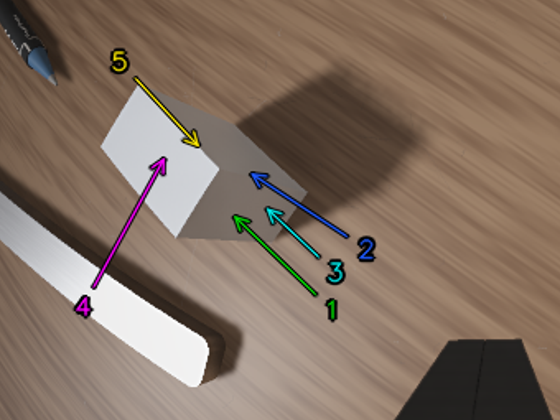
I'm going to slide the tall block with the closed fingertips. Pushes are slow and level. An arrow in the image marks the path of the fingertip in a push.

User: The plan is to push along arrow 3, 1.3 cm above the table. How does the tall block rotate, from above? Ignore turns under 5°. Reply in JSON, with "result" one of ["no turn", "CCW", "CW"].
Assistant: {"result": "no turn"}
